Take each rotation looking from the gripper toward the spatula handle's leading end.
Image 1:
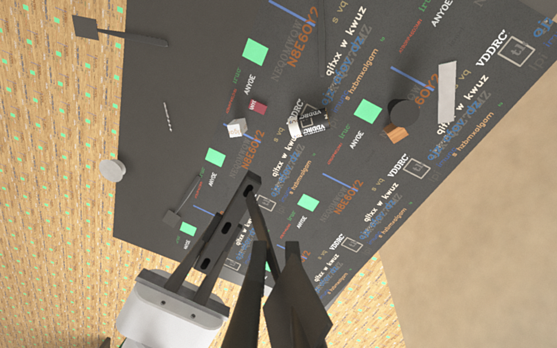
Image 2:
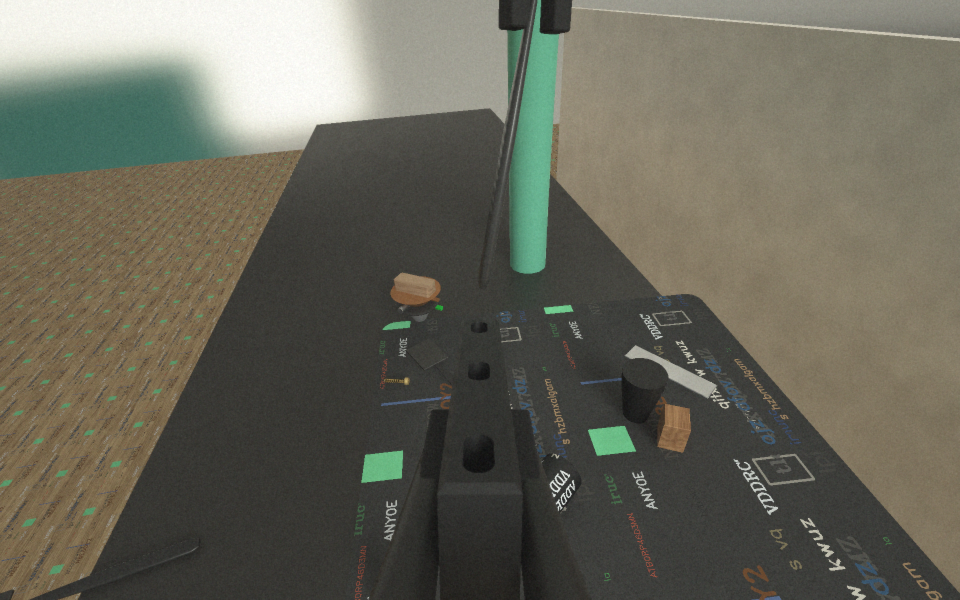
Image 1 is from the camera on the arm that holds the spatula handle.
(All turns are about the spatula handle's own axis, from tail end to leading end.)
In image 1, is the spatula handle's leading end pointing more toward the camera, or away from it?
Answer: Away
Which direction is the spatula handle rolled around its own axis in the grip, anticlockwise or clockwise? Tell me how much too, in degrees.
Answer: Clockwise, 27 degrees
